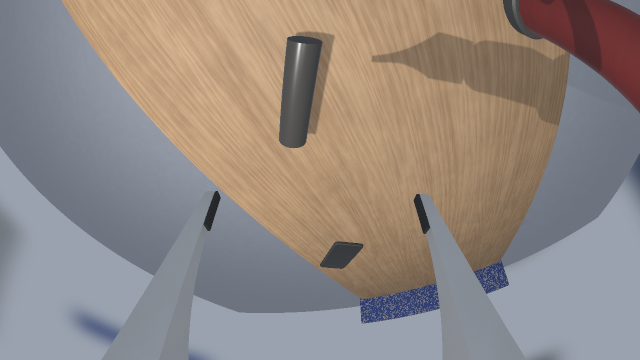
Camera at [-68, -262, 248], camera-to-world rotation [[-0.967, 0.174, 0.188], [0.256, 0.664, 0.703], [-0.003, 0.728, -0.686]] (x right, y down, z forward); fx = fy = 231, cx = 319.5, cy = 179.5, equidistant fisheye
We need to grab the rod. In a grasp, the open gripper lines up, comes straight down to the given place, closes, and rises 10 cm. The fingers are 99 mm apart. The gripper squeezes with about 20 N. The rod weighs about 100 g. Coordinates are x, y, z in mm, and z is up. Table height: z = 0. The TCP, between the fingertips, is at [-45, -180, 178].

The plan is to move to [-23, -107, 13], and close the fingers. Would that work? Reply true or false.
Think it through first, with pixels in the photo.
Open fingertips: [277, 130] and [357, 131]
Their height above the table: 13 mm
Way in: clear.
The fingers overlap it by 21 mm from their tips.
Width at the pads: 34 mm
Once gripped, the pads press on it head-on.
Weight: about 100 g
Center of mass: [297, 94], 51 mm horizontally from the middle of where it's gripped
The pads can hold that.
Answer: true

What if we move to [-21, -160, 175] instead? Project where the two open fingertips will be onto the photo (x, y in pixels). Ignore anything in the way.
[209, 215] and [372, 220]

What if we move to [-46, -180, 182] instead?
[220, 199] and [419, 202]
